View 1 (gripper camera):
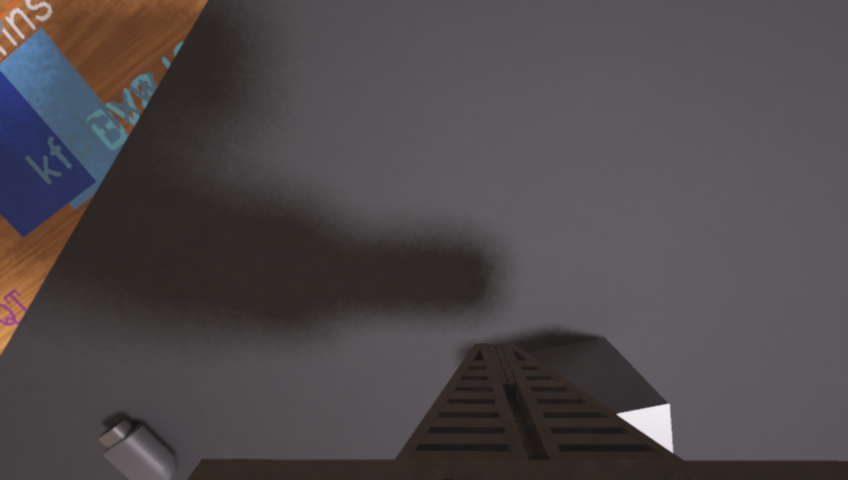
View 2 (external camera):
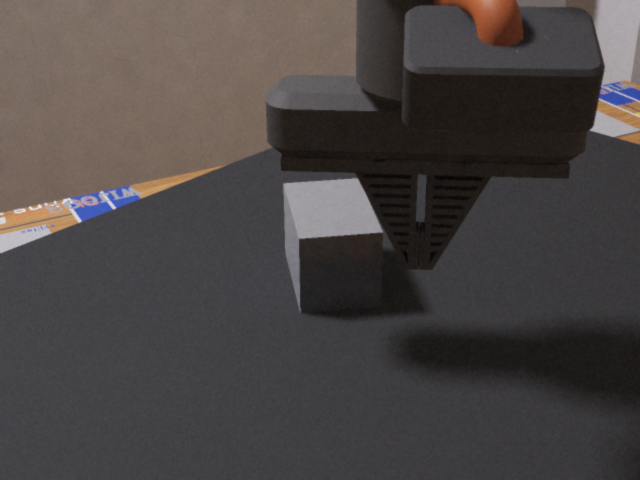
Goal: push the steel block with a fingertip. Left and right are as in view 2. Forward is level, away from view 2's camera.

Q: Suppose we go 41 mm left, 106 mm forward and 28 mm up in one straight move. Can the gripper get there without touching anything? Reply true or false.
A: true
